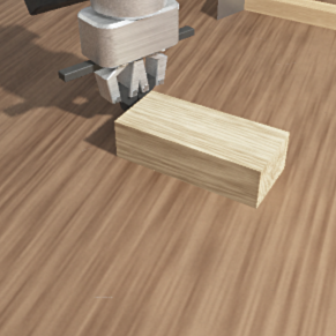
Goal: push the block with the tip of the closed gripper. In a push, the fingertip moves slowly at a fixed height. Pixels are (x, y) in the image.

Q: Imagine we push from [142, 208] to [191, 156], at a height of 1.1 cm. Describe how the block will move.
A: It slides along with almost no turn.
